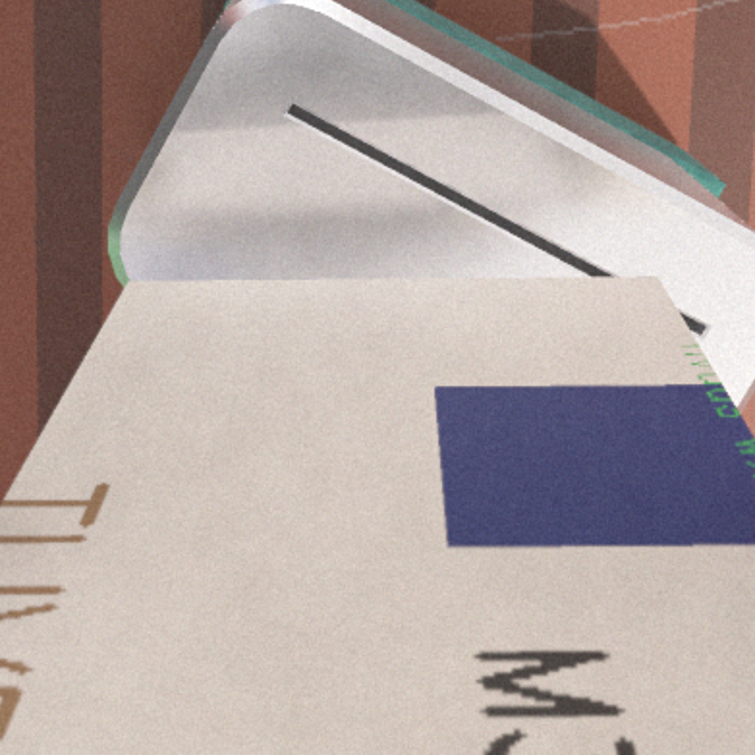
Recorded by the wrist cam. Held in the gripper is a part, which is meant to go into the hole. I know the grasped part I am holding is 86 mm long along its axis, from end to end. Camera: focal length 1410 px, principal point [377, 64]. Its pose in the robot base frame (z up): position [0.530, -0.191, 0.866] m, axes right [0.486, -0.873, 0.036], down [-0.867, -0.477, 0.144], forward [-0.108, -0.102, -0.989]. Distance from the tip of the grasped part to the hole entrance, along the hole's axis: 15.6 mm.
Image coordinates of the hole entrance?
[500, 222]
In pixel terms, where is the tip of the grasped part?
[392, 282]
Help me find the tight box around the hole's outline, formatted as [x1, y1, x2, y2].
[295, 108, 699, 332]
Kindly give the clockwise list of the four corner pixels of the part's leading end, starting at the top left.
[142, 280], [643, 275], [643, 284], [142, 288]
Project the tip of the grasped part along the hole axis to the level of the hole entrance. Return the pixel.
[386, 241]
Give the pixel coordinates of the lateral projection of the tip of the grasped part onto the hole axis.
[519, 261]
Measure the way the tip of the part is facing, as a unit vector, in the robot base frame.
[0.04, -0.03, -1.00]
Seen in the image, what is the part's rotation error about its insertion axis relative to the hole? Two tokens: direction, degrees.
anticlockwise 30
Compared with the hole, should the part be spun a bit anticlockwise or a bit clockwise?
clockwise
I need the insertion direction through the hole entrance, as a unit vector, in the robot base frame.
[0.00, 0.00, -1.00]
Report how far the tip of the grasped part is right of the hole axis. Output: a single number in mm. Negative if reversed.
-13.0
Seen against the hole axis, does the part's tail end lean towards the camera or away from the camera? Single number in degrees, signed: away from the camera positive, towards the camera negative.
0
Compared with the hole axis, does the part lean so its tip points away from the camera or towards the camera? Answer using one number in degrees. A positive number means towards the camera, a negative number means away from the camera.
0
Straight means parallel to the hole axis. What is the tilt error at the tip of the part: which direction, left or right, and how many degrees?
Right, 3°
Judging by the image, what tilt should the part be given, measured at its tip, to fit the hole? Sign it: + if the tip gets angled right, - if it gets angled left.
-3°
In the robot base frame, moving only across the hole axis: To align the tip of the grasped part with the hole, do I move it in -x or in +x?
+x
